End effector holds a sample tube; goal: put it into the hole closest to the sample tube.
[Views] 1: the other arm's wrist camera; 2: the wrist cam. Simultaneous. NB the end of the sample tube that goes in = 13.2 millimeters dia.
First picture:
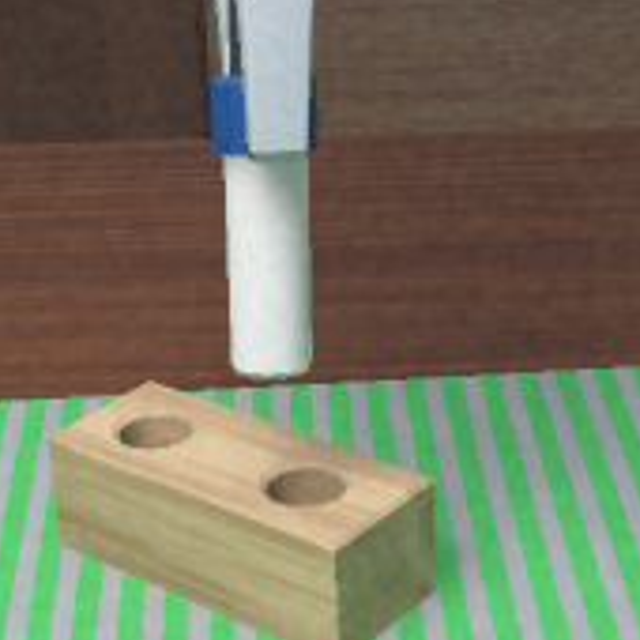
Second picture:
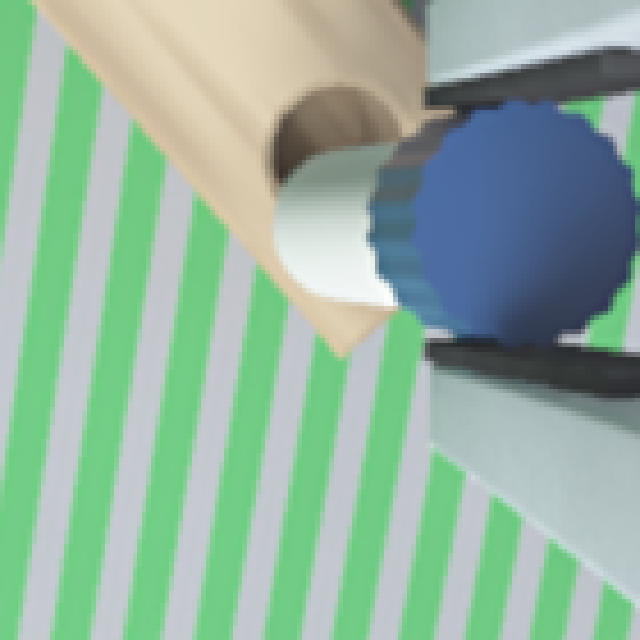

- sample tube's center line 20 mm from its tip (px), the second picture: [409, 224]
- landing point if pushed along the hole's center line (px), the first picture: [279, 494]
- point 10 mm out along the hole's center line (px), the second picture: [363, 171]
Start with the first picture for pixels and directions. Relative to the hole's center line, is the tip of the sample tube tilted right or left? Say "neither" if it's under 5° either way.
neither
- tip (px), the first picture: [272, 368]
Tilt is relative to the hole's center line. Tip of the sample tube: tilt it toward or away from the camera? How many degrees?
Away, 11°
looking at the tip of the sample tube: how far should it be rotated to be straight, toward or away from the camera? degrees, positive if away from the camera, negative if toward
+11°
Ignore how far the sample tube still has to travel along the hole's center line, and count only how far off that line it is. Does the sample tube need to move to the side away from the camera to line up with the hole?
Yes
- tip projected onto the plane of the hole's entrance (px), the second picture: [291, 179]
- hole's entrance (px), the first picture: [305, 483]
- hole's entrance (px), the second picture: [340, 155]
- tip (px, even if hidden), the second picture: [342, 224]
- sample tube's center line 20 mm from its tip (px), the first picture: [268, 248]
